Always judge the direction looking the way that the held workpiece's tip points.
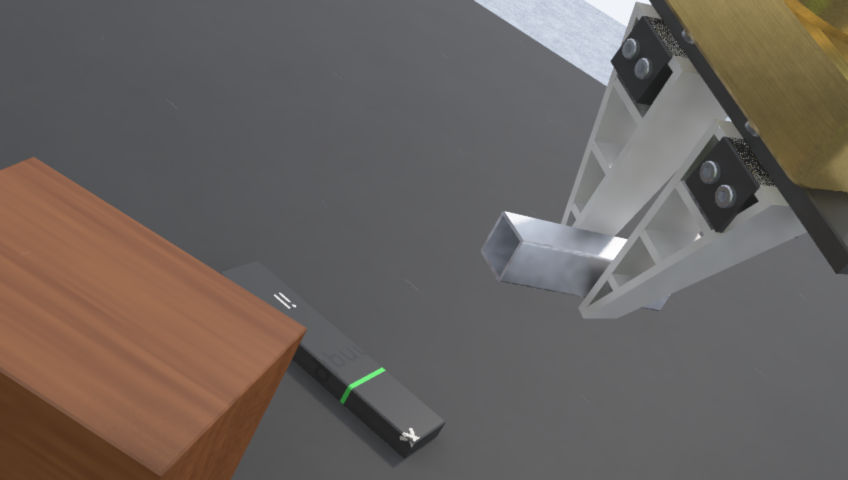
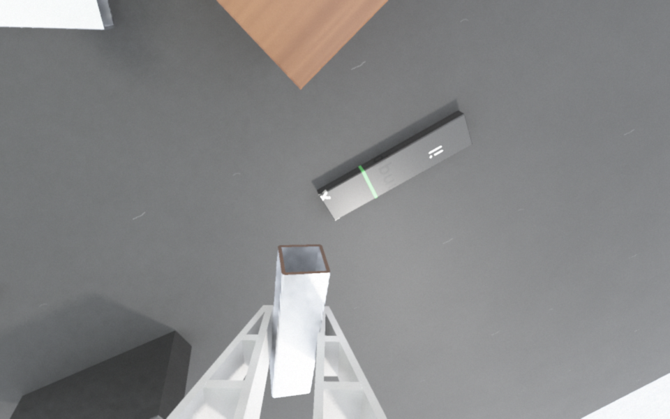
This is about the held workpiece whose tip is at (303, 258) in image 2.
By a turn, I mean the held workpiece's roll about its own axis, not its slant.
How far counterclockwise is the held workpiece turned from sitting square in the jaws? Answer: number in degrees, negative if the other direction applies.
-12.6
